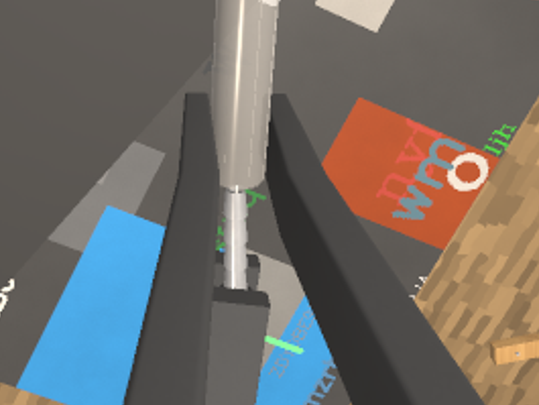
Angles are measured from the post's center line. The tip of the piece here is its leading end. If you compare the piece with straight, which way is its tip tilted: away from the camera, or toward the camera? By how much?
Away from the camera, 9 degrees

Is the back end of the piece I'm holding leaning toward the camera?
Yes.

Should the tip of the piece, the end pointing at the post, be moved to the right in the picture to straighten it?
Yes
